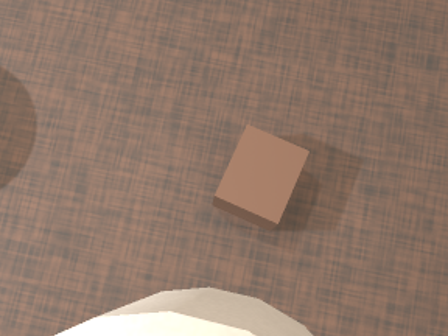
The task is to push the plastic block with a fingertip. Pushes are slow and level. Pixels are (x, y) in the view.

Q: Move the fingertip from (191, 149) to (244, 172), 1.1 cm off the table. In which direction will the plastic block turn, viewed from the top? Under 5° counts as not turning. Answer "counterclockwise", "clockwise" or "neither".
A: neither
